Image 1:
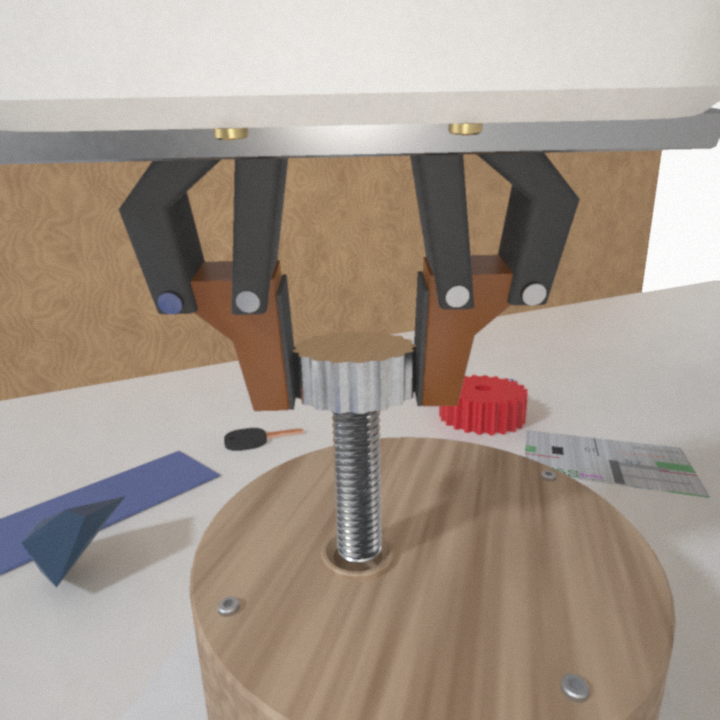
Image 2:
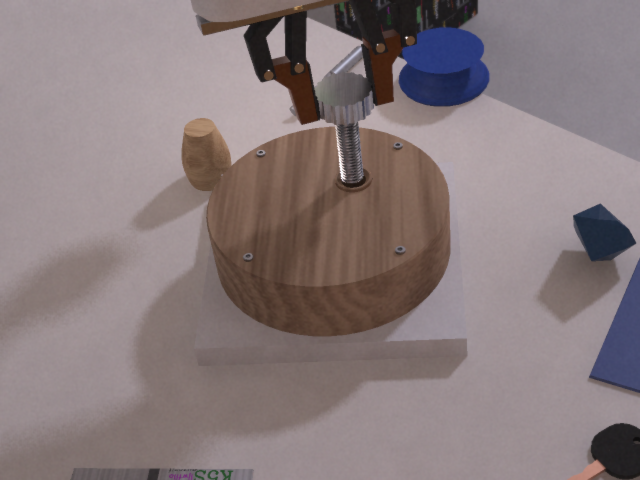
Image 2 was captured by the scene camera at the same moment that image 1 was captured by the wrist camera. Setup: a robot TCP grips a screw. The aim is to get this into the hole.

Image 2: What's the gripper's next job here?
It's lined up and straight, so push it straight in.
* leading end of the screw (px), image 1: (359, 549)
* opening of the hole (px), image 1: (357, 549)
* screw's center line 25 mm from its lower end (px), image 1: (357, 464)
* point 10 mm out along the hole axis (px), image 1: (356, 516)
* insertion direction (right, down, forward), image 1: [0.02, 0.96, 0.28]
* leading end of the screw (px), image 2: (352, 176)
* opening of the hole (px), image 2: (353, 177)
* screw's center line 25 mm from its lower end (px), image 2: (348, 139)
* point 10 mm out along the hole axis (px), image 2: (351, 162)
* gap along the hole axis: 0.2 mm
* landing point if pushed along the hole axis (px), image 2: (352, 177)
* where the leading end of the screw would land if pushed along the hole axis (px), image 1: (359, 549)
